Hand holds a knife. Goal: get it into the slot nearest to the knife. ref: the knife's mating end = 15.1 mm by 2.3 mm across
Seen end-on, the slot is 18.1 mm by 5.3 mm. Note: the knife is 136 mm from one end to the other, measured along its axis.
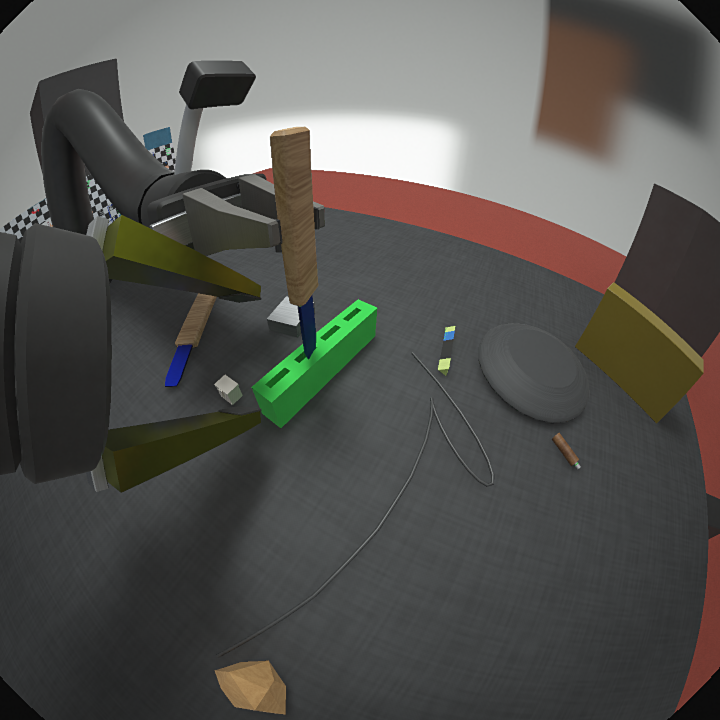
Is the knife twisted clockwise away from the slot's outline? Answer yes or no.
No

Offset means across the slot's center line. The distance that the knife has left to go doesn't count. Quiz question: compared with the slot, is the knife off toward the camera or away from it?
Toward it

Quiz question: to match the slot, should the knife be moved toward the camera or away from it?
Away from it

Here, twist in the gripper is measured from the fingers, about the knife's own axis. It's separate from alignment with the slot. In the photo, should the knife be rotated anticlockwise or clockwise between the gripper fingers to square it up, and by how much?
It should be rotated 19° clockwise between the fingers.

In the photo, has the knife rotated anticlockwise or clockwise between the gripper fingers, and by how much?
It has rotated 19° anticlockwise between the fingers.

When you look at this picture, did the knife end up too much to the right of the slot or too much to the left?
right
